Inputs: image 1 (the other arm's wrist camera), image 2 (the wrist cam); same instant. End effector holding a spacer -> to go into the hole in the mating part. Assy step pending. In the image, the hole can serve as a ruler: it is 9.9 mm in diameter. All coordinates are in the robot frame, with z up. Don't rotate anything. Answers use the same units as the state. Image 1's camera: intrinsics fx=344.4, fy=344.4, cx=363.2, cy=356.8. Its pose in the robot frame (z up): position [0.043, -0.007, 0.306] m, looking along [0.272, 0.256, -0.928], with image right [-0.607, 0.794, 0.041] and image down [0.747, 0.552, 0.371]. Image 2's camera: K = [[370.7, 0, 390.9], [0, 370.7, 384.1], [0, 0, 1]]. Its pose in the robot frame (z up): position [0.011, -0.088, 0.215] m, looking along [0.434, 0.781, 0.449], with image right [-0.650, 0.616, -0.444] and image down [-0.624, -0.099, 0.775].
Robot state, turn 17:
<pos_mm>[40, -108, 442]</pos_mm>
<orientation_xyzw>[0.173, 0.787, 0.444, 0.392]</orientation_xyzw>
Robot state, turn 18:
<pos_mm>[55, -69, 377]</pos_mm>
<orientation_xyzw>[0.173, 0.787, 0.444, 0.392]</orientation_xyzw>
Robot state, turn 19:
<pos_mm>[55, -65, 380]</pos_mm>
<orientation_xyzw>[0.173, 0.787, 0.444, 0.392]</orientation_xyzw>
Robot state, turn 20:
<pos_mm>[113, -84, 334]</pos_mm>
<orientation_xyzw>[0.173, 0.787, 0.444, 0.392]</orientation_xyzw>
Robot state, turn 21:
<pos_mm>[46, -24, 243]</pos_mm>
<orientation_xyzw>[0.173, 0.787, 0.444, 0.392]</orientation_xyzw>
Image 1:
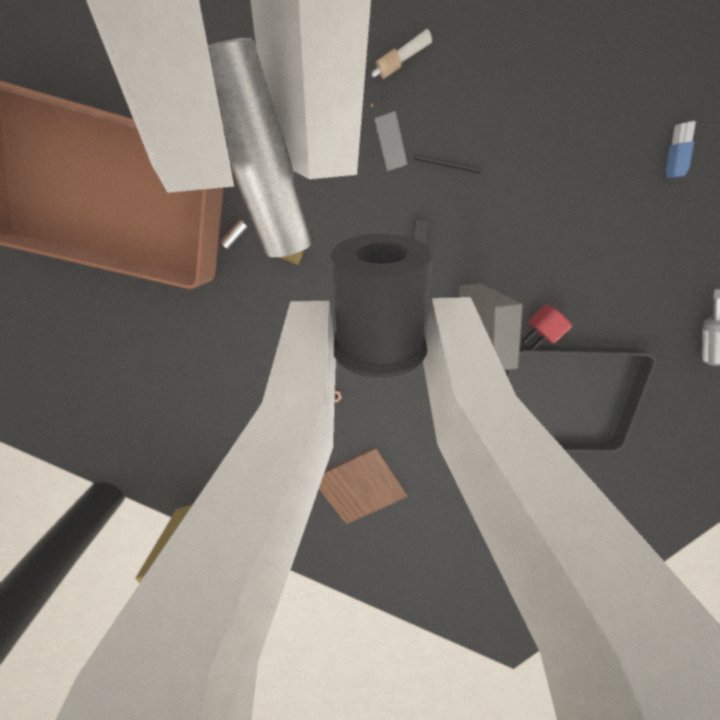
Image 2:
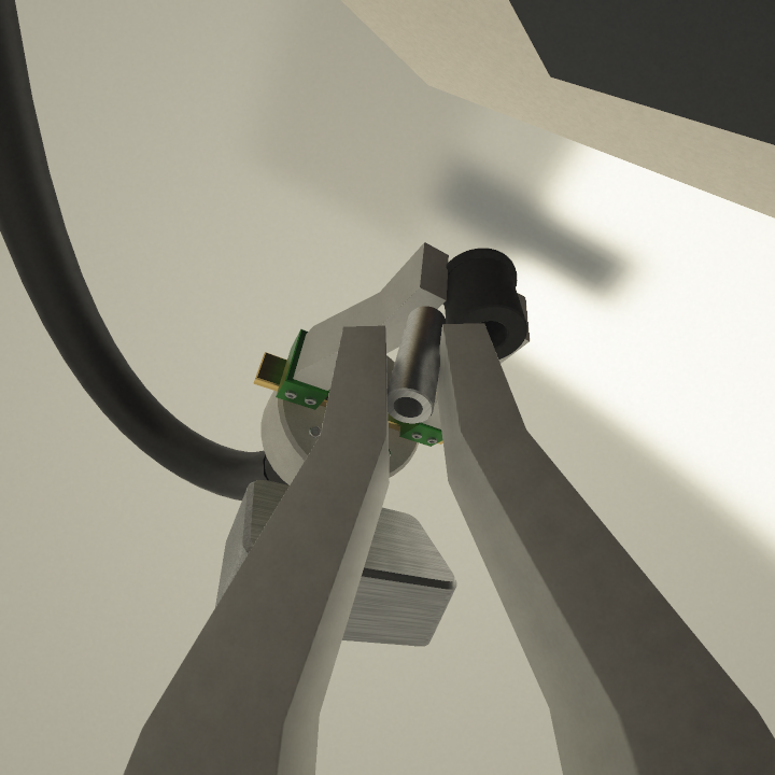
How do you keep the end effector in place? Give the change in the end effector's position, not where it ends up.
[0, 0, 0]
